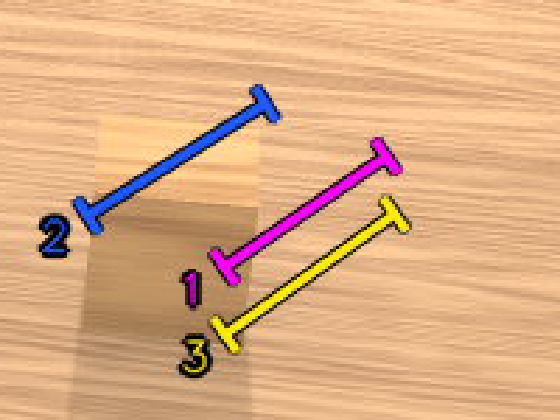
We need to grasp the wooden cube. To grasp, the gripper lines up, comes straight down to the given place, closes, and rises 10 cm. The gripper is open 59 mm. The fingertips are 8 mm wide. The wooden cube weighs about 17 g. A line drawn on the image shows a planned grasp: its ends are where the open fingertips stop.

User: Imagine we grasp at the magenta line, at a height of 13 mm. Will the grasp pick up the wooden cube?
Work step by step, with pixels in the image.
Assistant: Open fingertips: (224, 267) and (385, 156)
Way in: a finger hits the wooden cube at (250, 197).
Answer: No.
